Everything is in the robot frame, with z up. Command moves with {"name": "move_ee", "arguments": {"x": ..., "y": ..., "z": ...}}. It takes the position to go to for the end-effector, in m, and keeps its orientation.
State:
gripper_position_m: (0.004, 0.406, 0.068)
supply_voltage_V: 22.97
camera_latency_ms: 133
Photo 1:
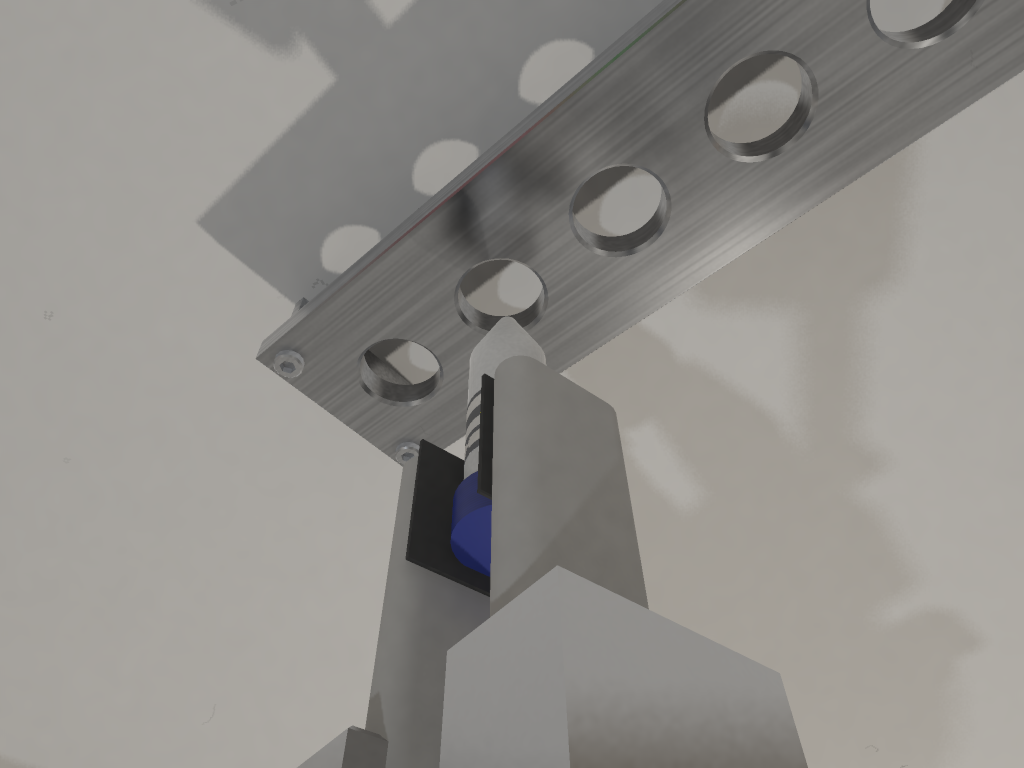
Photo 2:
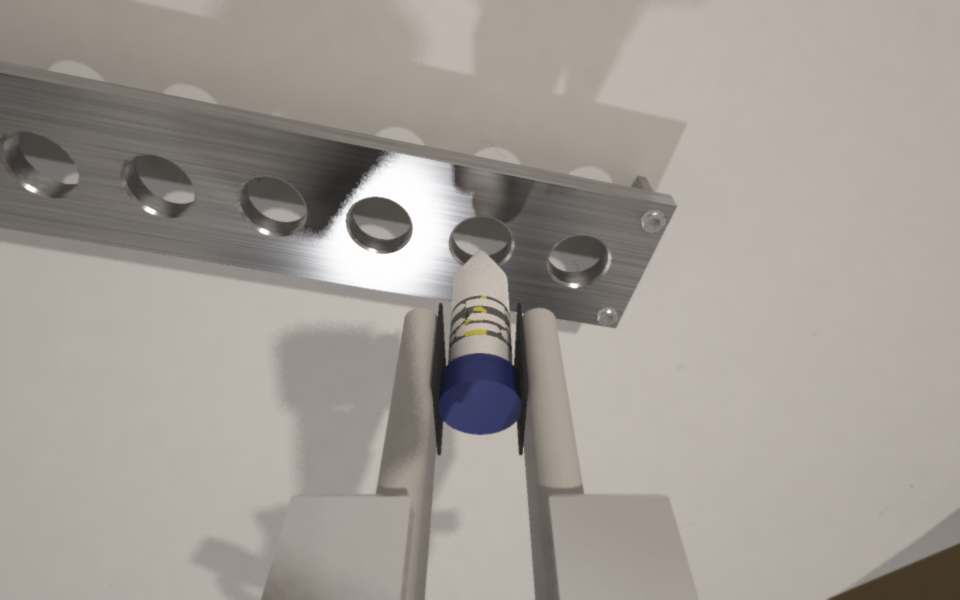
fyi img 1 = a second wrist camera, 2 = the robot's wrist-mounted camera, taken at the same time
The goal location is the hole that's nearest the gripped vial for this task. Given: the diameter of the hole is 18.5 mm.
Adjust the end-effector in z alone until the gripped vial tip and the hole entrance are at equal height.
{"name": "move_ee", "arguments": {"x": 0.004, "y": 0.406, "z": 0.060}}
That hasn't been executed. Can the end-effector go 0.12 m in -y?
{"name": "move_ee", "arguments": {"x": 0.004, "y": 0.286, "z": 0.068}}
